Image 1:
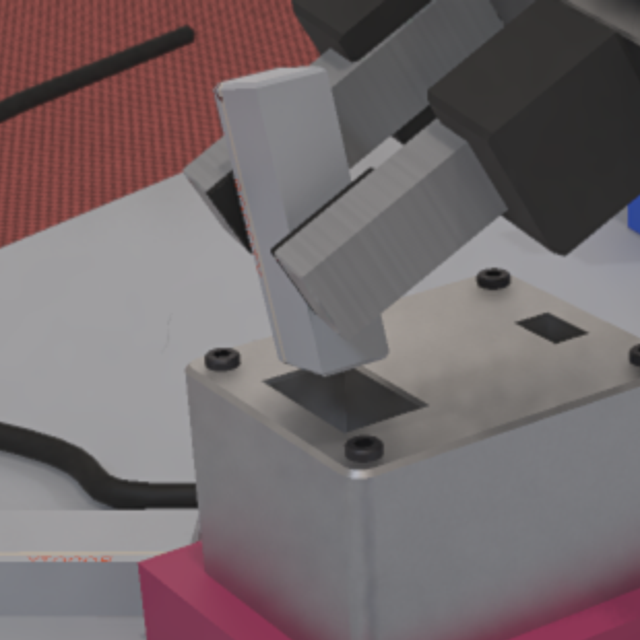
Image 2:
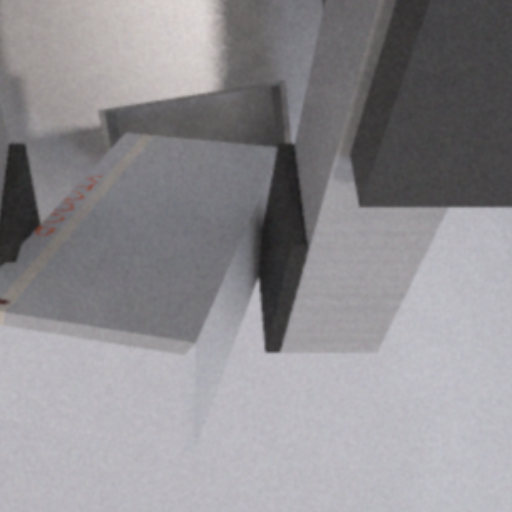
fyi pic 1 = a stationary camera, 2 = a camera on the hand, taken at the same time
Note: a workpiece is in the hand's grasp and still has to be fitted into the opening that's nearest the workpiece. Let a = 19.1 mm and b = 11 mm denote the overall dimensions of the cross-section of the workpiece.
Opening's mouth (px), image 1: (344, 393)
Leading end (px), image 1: (334, 361)
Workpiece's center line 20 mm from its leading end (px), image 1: (303, 231)
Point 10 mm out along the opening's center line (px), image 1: (341, 332)
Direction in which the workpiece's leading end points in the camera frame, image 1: [0.21, 0.91, 0.36]
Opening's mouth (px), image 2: (199, 154)
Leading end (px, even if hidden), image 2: (202, 180)
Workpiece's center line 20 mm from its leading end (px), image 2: (156, 254)
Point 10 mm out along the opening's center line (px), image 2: (202, 180)
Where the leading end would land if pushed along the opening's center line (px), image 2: (200, 166)
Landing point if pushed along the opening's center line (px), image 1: (336, 395)

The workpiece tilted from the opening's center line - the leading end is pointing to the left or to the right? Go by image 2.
Right

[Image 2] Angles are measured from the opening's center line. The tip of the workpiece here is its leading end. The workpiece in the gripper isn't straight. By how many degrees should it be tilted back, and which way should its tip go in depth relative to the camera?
2°, tip away from the camera

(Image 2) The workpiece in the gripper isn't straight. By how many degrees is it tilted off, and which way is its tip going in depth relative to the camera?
2°, tip toward the camera

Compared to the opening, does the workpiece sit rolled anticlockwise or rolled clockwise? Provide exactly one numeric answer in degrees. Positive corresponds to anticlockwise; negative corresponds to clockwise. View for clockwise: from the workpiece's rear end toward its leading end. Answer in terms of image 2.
-10

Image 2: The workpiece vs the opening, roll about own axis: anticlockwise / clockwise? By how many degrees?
10 deg clockwise

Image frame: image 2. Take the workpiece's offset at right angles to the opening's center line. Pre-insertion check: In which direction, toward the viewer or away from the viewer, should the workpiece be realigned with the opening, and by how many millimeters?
Toward the viewer, 1.5 mm

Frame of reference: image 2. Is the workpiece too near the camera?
No

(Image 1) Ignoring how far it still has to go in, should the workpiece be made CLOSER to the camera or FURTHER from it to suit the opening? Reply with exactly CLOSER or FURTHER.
FURTHER

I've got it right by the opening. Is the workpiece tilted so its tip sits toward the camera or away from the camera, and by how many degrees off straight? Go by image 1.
Tip toward the camera, 13°

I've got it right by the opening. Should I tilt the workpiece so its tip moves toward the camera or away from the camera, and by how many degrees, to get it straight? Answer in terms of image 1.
Tip away from the camera, 13°
